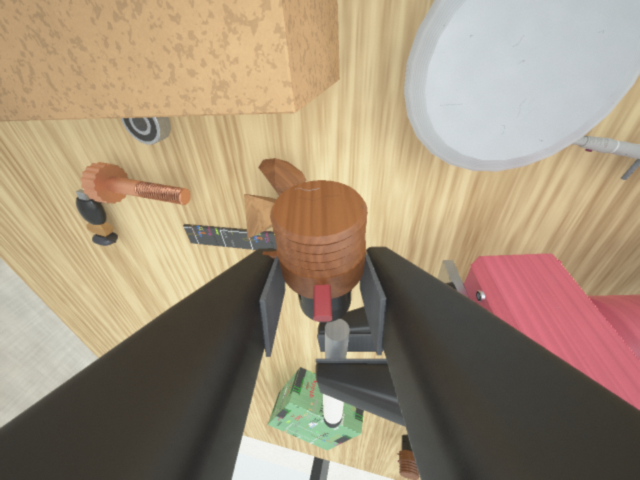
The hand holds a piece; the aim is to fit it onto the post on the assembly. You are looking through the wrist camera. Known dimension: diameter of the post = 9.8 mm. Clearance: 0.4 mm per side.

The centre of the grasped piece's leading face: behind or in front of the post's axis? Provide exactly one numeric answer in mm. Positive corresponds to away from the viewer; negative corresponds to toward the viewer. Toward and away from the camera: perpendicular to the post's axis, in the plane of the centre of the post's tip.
1.8
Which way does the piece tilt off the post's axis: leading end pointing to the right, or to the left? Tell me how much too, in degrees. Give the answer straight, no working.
Right, 2°
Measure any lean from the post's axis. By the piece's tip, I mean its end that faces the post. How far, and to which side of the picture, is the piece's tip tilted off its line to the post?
2° to the right
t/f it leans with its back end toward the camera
true
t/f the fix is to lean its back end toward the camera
false
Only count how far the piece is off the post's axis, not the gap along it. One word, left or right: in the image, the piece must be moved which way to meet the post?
right
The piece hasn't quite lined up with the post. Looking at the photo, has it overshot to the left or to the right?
It has overshot to the left.
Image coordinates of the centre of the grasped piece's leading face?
(325, 299)
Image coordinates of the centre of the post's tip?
(337, 329)
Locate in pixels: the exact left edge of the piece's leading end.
(299, 298)
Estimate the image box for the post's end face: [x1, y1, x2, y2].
[324, 318, 349, 341]
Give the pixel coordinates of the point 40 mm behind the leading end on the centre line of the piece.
(318, 212)
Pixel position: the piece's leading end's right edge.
(351, 299)
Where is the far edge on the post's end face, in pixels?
(337, 318)
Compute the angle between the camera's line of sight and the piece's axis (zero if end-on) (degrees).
33°
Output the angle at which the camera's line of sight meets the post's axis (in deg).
29°
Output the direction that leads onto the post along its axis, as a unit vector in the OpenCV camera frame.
[0.02, 0.73, 0.68]
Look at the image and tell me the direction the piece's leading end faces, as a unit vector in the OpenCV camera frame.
[0.05, 0.71, 0.70]
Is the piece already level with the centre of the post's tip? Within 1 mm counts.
No
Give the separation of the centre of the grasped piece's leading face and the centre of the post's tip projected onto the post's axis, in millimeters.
17.8 mm
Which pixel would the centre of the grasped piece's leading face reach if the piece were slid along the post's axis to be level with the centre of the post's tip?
(325, 324)
